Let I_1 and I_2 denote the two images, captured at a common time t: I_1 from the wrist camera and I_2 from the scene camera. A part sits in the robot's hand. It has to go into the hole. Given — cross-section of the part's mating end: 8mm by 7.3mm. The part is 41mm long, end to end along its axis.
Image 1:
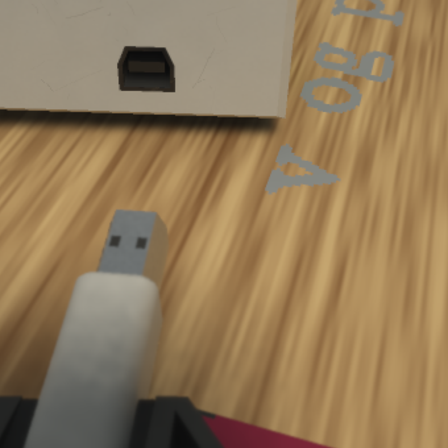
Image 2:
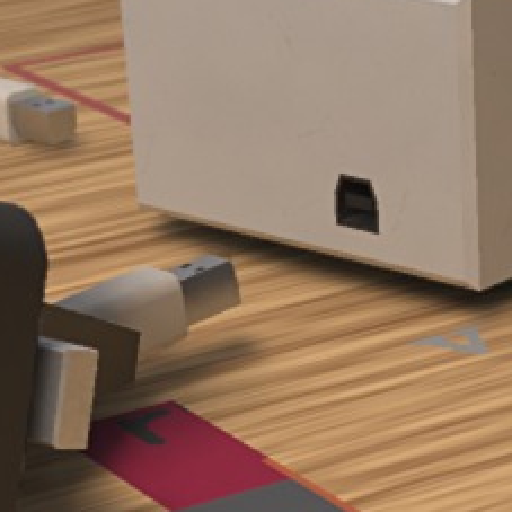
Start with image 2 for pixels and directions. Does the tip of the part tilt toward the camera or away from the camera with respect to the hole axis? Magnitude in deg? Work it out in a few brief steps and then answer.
If it were straight, the part would be seen about 49° from end-on
It's seen about 55° from end-on
Its tail end leans 55 - 49 = 6° away from the camera, so its tip points toward the camera
Answer: Toward, 6°

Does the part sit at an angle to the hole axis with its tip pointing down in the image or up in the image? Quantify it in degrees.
Up, 2°

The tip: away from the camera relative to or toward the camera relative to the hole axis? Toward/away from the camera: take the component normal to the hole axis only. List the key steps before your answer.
Image 2: tip at (223, 277), hole at (356, 203)
Image 1: tip at (139, 226), hole at (146, 69)
Let g be the gap along the axis, d the offset away from image 2's camera, and s the offset downward in image 2
s ≈ 3.9 mm
In image 2 it looks 24.3 mm out along the axis: 0.72 g + 0.7 d = 24.3
In image 1 it looks 3.0 mm across the axis (right is positive): -0.81 d + 0.58 s = 3.0
Solving: g = 34.6 mm, d = -0.9 mm
Answer: Toward
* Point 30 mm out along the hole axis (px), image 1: (124, 185)
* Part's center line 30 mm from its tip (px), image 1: (86, 436)
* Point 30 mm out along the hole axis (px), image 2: (232, 248)
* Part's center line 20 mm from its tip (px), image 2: (126, 318)
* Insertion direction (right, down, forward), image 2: [0.65, -0.34, 0.68]
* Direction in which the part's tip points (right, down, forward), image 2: [0.71, -0.39, 0.59]
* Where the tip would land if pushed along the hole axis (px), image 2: (368, 223)
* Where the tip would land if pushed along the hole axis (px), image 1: (160, 84)

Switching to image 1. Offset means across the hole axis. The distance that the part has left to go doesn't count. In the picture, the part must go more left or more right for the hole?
More left

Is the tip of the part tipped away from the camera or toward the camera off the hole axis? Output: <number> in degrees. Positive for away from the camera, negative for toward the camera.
-5

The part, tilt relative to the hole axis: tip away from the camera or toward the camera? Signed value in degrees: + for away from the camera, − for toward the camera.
-5
